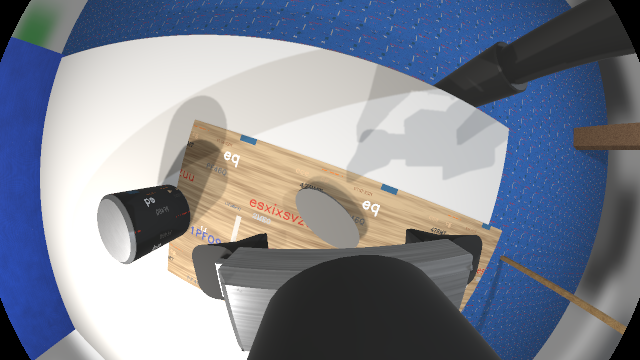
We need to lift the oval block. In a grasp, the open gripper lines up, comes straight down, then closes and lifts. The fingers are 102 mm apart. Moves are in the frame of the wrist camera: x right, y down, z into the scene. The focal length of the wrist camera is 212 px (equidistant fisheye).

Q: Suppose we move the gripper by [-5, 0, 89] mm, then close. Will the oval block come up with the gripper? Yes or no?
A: Yes
